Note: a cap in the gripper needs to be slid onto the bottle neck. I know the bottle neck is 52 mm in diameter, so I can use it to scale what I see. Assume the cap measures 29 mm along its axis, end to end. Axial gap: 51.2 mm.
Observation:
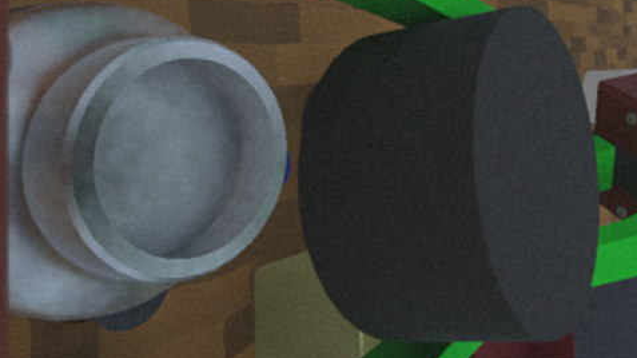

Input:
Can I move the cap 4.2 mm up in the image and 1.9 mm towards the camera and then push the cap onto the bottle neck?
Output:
No. Swing the cap's back end 6° down in the image, pivoting on its leading end. Then make that move, and push it straight on.
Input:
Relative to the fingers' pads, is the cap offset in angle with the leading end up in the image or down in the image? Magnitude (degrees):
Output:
8° down
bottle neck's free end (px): [198, 157]
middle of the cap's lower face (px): [407, 181]
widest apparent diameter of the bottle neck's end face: 239 px
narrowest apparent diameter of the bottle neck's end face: 211 px
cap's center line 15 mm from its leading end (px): [478, 173]
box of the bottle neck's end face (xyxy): [71, 41, 286, 277]
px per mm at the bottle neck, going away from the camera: 4.2
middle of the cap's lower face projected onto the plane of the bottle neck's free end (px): [204, 176]
